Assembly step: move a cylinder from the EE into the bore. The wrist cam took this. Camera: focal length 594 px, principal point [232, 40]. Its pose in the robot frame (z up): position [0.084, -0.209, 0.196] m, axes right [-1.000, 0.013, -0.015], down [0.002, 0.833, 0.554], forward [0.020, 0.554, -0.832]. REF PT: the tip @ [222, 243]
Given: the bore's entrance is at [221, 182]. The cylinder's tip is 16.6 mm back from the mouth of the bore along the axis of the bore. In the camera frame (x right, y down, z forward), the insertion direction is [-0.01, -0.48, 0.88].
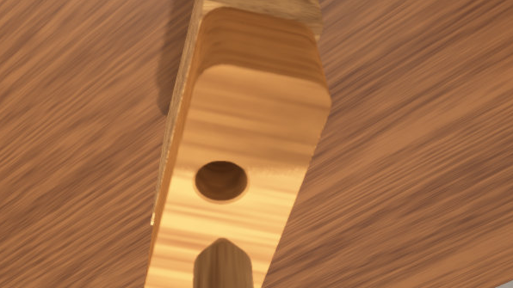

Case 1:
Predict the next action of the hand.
Tilt the cylinder's tail end 7° farther from the camera, pivoting on its tip. Move the cylinder 0.5 mm left and 4.2 mm closer to the camera. Then slide it straight in.
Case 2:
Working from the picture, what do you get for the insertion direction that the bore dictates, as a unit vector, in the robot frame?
[0.02, 0.08, -1.00]
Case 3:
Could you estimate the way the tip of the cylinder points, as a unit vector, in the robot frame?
[0.05, 0.21, -0.98]
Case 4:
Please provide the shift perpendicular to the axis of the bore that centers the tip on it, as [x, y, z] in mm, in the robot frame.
[0.4, -4.2, -0.3]
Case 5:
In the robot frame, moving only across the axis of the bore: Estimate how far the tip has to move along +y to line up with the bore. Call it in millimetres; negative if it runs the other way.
-4.2
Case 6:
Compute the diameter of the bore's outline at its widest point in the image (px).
53
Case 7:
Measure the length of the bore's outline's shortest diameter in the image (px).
40
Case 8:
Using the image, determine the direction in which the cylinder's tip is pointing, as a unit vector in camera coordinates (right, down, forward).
[-0.03, -0.37, 0.93]
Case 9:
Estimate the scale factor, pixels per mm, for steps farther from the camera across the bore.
2.9
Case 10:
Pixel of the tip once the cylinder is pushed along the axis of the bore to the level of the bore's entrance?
[222, 194]
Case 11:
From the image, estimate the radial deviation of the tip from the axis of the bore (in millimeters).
4.2
